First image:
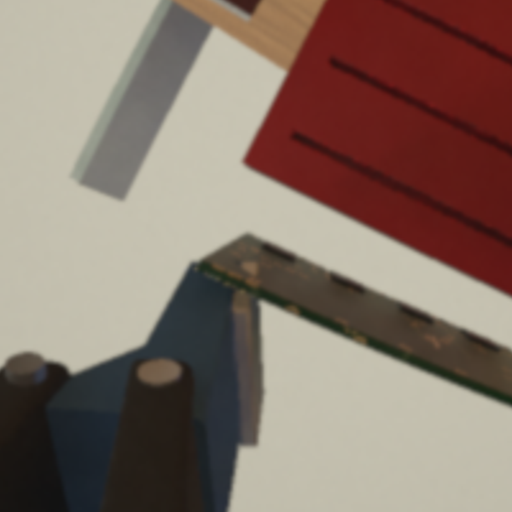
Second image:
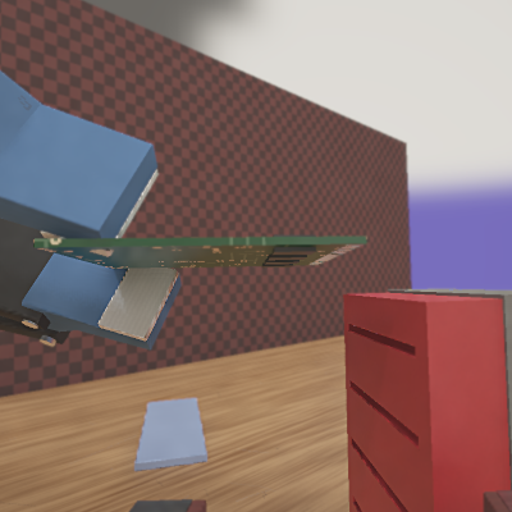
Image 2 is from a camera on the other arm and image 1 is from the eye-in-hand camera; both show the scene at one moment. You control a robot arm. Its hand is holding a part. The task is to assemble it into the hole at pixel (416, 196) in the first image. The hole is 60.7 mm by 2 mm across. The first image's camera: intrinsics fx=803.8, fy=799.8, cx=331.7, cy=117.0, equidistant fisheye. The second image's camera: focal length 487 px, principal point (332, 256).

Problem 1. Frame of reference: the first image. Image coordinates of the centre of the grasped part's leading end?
(378, 295)
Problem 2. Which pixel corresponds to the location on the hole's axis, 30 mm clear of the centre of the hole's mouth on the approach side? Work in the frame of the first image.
(435, 197)
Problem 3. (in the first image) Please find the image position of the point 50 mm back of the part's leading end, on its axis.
(401, 341)
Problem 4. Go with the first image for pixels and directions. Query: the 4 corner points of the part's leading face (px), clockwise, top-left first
(251, 233), (504, 345), (501, 352), (248, 240)
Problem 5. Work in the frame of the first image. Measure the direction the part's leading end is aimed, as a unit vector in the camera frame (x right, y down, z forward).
[-0.01, 0.09, 1.00]
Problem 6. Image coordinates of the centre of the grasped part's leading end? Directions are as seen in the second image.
(337, 253)
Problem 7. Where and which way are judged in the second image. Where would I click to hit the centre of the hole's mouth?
(373, 336)
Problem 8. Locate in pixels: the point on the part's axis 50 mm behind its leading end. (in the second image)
(140, 256)
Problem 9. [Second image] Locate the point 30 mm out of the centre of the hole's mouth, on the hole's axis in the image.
(260, 342)
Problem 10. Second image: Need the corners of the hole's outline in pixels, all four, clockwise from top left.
(348, 323), (413, 346), (414, 356), (348, 330)
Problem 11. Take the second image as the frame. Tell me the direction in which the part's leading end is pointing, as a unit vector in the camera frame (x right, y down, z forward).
[0.98, -0.02, 0.20]
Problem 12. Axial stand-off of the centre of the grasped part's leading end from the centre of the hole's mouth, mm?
9 mm
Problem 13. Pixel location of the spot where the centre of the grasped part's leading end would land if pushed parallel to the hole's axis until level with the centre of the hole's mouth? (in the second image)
(369, 253)
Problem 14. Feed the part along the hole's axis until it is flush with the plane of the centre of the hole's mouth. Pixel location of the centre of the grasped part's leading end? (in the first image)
(376, 289)
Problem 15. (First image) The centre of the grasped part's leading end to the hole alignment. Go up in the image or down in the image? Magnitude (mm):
up, 21 mm
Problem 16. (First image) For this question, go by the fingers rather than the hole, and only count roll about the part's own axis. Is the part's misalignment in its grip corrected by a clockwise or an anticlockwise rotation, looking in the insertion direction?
Anticlockwise
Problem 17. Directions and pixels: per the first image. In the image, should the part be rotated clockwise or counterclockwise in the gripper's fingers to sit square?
counterclockwise
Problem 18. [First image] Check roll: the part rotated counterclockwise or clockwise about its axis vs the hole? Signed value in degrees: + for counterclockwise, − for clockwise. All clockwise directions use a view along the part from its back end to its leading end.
2
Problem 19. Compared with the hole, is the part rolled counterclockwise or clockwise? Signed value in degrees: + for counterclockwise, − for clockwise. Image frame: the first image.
2
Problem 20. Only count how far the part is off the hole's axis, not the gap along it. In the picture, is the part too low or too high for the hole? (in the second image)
It's too high in the picture.
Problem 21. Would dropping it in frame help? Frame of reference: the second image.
Yes
